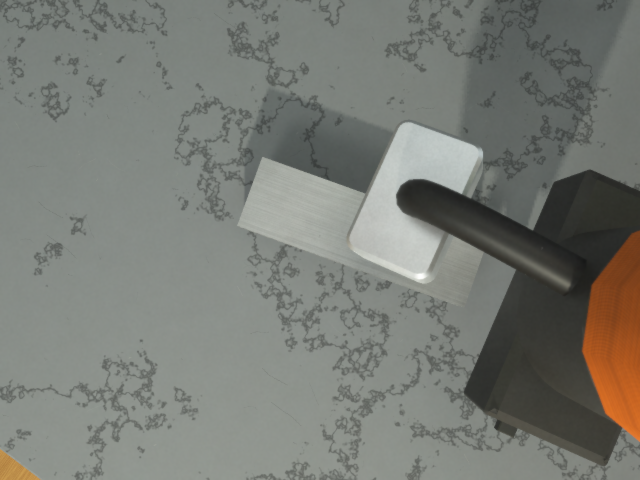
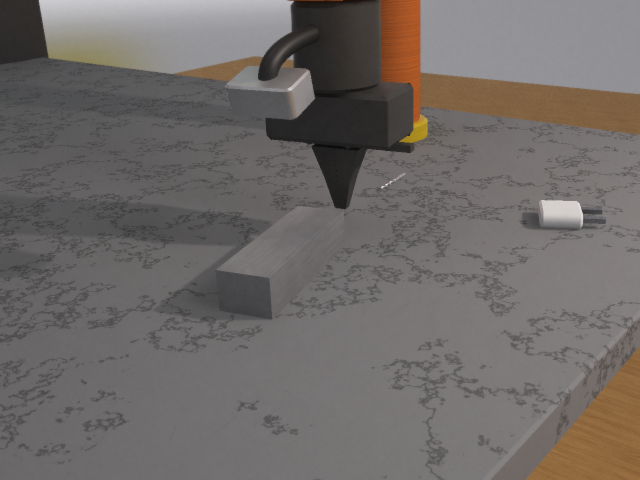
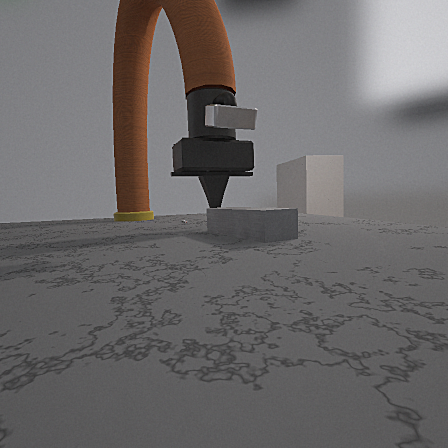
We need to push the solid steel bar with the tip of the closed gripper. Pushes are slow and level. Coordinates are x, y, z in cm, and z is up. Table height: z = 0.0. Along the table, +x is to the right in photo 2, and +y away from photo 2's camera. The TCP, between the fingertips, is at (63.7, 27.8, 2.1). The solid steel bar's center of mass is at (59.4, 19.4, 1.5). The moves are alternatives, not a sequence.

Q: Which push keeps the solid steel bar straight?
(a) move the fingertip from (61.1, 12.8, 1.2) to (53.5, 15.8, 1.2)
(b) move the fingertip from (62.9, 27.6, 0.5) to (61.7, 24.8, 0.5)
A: (b)
